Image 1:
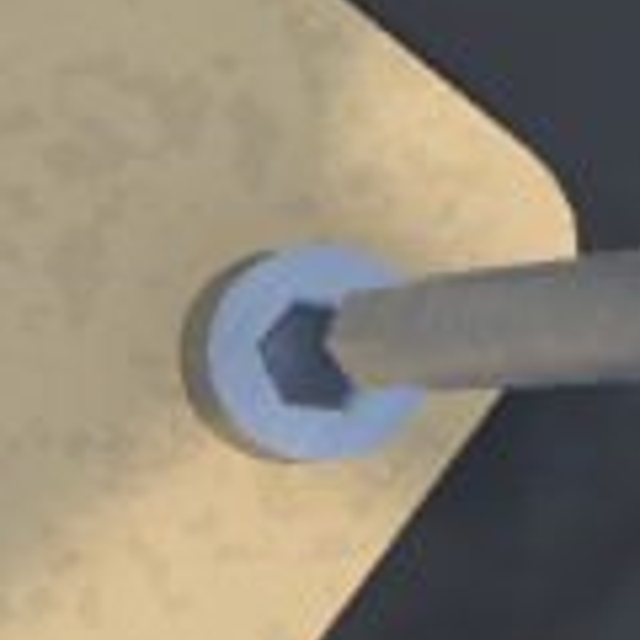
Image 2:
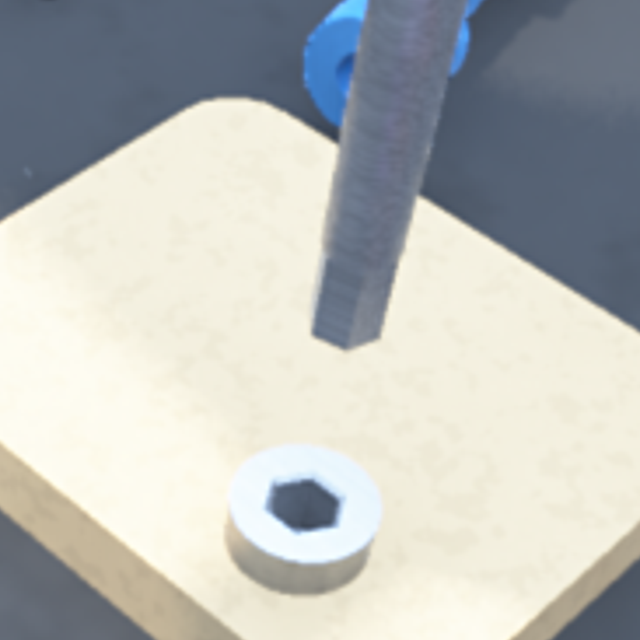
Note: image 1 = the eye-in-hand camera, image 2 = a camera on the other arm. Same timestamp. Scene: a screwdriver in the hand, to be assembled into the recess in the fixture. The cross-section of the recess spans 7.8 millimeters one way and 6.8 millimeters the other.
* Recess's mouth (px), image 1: (323, 353)
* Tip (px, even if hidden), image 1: (378, 338)
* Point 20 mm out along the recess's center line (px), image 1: (440, 344)
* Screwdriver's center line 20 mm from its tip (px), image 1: (510, 326)
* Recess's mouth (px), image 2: (305, 502)
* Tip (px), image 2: (343, 327)
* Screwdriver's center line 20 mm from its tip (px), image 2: (383, 147)
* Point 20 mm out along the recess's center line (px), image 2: (336, 360)
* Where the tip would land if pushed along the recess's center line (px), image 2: (311, 472)
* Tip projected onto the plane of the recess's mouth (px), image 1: (261, 349)

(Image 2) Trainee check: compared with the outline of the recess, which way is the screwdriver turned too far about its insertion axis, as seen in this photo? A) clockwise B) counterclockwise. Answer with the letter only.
B

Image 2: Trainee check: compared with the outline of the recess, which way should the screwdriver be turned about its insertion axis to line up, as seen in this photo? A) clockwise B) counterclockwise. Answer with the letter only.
A

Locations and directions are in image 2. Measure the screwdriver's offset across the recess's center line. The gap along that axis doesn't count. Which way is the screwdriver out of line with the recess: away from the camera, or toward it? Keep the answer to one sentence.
It is out of line away from the camera.

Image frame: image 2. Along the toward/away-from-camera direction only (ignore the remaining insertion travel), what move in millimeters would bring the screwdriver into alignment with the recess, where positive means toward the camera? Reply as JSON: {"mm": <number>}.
{"mm": 4}
